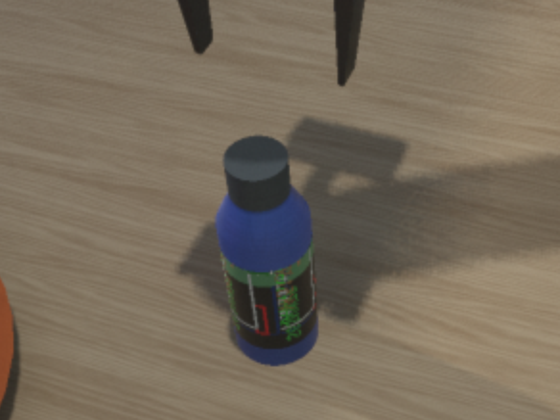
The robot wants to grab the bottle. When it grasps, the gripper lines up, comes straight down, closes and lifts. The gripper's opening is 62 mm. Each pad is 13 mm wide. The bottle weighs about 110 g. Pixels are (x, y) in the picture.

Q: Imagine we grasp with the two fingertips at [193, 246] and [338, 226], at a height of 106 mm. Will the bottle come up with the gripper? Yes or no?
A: No
